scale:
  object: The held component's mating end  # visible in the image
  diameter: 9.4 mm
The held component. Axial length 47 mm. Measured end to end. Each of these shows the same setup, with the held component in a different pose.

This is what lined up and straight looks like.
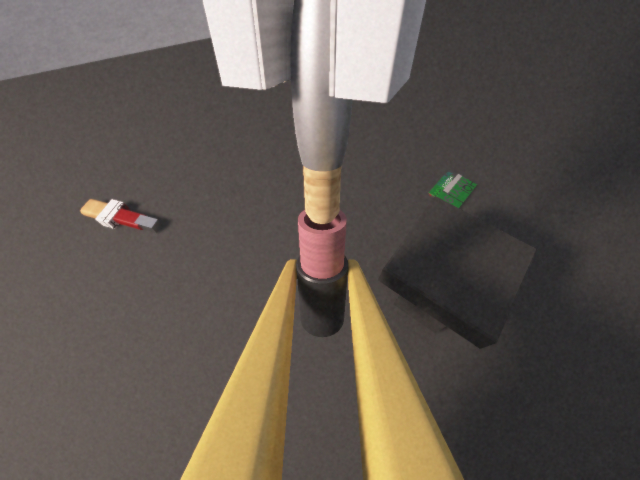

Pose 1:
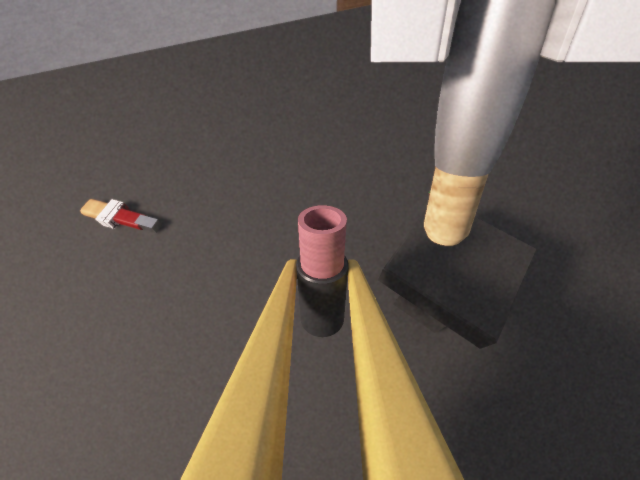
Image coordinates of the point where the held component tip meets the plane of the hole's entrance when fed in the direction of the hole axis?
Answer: [436, 258]
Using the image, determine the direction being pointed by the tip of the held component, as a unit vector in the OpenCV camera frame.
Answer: [0.03, 0.82, 0.57]

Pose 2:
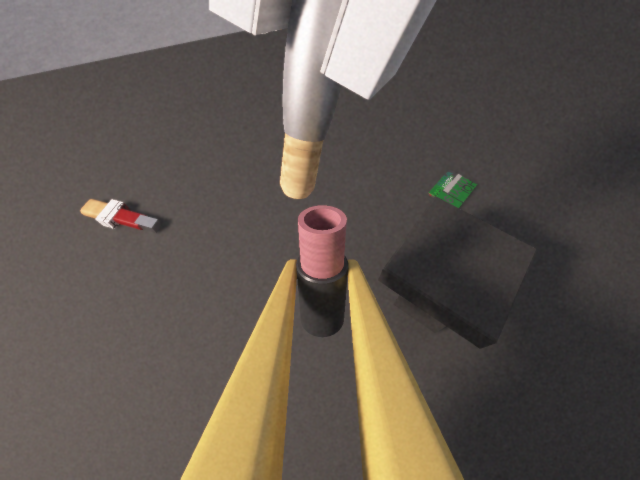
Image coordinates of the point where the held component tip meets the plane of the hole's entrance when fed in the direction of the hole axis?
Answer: [297, 212]
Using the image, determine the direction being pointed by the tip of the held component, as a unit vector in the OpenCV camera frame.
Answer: [-0.18, 0.78, 0.60]

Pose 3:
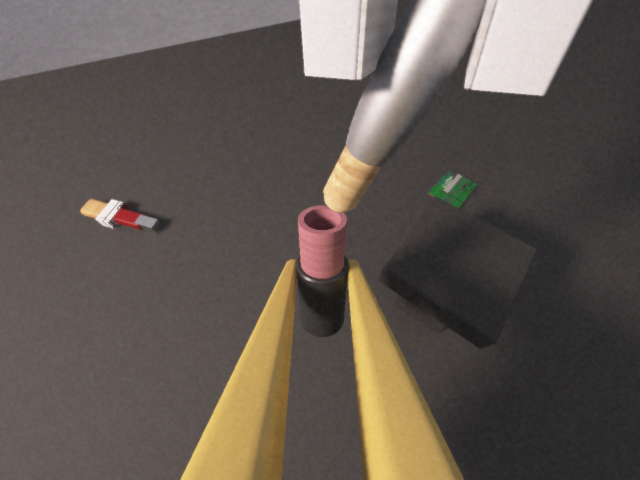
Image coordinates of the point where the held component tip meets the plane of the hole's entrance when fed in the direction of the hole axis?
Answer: [336, 222]
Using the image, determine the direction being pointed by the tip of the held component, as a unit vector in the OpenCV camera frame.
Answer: [-0.36, 0.62, 0.70]

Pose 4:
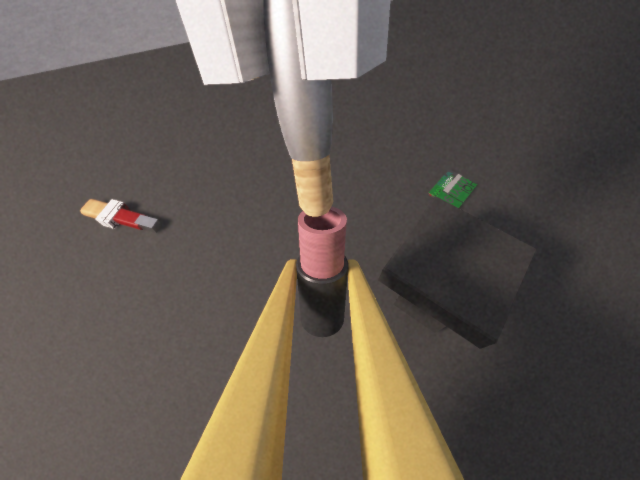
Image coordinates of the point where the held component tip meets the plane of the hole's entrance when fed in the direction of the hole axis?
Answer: [317, 216]
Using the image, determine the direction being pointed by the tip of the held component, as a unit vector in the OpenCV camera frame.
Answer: [0.09, 0.80, 0.59]

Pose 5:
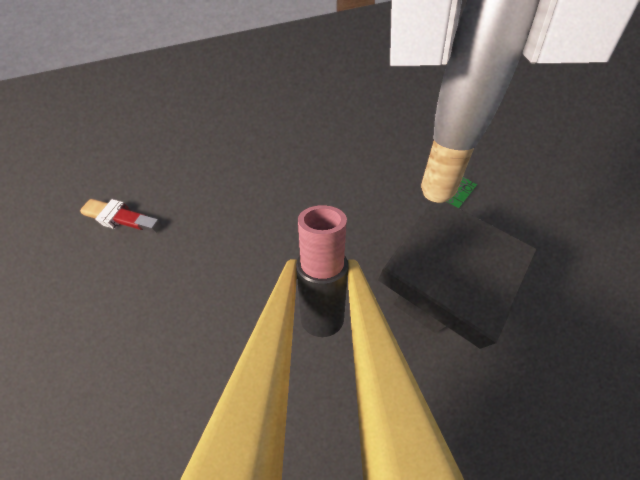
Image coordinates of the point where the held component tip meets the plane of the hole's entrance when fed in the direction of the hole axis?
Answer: [431, 210]
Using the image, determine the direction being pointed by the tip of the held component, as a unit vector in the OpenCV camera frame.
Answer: [0.01, 0.71, 0.70]

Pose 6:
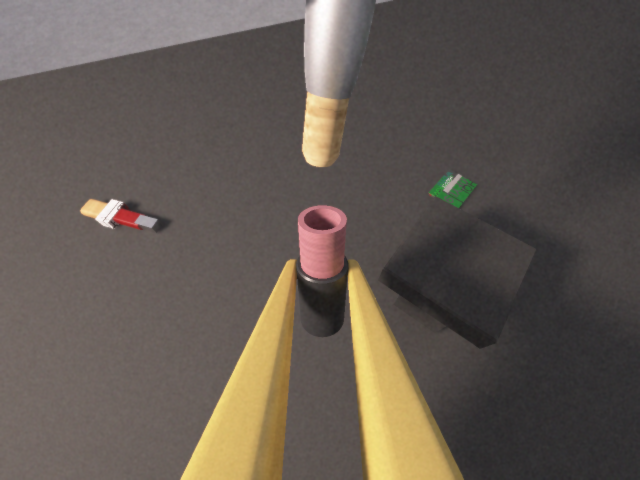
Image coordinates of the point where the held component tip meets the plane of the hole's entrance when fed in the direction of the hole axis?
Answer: [320, 211]
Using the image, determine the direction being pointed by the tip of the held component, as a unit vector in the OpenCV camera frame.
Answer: [-0.13, 0.76, 0.63]

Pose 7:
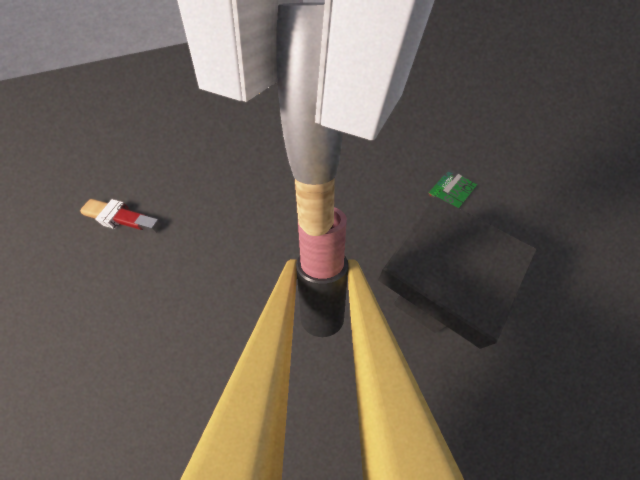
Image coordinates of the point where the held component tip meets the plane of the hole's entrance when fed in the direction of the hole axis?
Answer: [316, 228]
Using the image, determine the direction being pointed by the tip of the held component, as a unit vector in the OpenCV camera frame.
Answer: [0.01, 0.75, 0.66]
